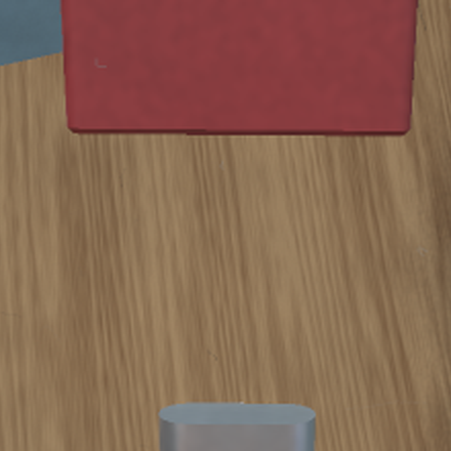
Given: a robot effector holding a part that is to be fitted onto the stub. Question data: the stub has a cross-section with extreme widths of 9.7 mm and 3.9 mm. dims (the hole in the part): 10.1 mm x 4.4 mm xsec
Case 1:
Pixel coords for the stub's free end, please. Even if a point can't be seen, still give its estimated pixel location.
(237, 413)
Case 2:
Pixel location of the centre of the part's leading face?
(238, 121)
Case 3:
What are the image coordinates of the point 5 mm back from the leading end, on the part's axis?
(239, 25)
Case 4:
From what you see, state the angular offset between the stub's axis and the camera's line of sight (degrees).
71 degrees
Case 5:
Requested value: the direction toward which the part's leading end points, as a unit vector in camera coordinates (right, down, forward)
[-0.01, 0.91, 0.42]
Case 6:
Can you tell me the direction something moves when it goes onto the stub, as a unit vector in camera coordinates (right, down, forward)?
[-0.01, 0.91, 0.42]
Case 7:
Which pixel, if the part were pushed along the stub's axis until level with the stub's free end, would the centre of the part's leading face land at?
(237, 413)
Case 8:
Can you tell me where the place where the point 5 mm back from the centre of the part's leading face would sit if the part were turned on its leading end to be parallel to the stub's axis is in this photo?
(239, 25)
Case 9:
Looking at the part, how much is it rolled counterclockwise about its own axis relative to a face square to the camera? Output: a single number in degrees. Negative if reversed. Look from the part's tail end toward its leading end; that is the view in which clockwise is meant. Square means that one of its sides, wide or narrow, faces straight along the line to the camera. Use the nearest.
0
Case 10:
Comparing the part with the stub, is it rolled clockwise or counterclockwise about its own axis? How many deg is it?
0 degrees
